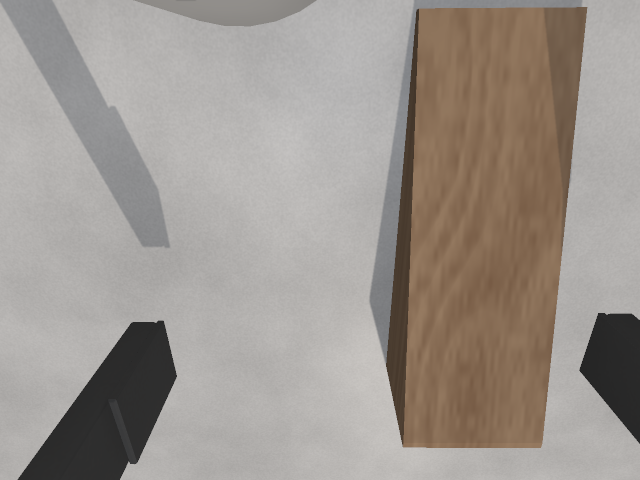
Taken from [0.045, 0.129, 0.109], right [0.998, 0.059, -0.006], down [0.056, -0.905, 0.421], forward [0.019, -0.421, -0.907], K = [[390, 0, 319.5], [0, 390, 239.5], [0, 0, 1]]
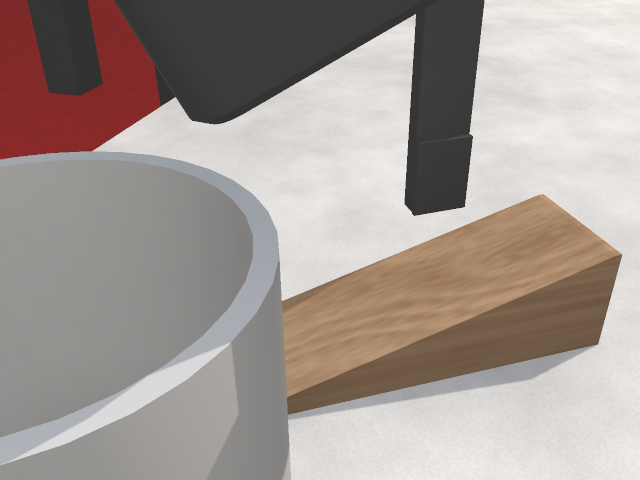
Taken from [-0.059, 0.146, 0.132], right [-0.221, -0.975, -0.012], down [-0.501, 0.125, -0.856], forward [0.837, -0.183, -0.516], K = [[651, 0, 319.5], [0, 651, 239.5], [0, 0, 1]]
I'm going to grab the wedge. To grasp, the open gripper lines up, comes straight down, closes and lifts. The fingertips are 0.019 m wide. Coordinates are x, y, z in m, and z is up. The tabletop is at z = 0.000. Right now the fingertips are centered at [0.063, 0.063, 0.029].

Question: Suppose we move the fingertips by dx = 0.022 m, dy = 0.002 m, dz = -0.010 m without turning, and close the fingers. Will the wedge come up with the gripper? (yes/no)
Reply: yes
